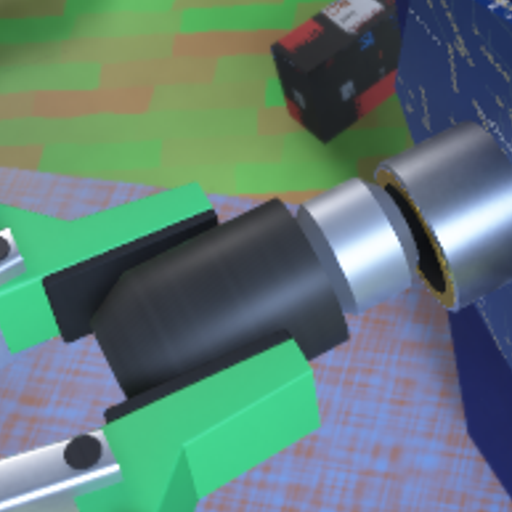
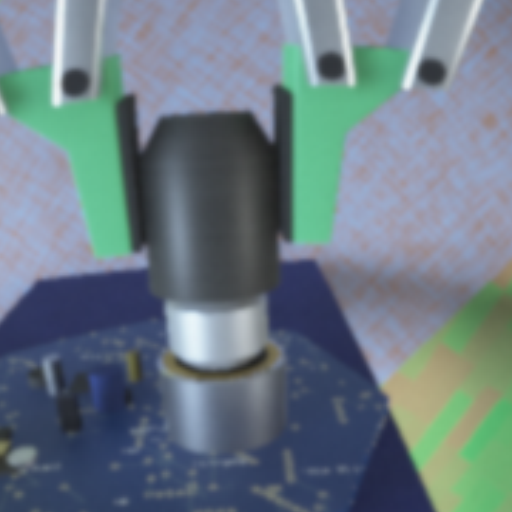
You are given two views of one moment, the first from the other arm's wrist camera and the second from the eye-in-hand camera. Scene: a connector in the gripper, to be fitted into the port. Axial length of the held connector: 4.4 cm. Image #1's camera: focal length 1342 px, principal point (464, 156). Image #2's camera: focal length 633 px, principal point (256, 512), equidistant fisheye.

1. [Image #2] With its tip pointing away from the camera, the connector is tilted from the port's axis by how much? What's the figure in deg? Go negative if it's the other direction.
0
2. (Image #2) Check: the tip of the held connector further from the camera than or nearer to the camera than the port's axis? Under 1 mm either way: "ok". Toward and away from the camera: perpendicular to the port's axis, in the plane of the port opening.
Nearer
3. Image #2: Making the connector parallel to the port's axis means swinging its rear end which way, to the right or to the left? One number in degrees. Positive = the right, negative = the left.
0
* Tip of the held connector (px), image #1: (397, 224)
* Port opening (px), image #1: (414, 238)
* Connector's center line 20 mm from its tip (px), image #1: (273, 288)
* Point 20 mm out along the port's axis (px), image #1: (294, 301)
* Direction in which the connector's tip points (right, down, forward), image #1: [0.86, -0.44, 0.26]
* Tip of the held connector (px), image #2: (219, 355)
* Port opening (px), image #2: (221, 355)
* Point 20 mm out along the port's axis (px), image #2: (215, 255)
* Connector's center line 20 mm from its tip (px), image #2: (213, 250)
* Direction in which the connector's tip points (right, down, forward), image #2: [0.03, 0.80, 0.60]
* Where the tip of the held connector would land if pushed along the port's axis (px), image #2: (220, 366)
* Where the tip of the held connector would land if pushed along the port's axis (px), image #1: (411, 217)
